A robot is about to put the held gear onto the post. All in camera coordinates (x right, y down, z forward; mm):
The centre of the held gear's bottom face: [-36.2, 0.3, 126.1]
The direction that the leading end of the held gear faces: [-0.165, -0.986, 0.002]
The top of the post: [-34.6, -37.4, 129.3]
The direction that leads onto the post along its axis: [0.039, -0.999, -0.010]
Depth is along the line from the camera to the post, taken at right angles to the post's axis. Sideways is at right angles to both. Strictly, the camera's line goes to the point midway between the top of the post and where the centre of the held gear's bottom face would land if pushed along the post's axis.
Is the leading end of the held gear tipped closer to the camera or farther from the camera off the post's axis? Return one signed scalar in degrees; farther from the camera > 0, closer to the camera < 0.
4

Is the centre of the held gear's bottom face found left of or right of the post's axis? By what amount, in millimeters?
left, 1 mm

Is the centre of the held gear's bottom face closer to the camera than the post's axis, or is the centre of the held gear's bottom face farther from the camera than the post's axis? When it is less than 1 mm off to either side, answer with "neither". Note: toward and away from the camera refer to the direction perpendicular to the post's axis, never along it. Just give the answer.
closer

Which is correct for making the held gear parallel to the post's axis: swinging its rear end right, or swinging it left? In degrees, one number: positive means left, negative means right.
11
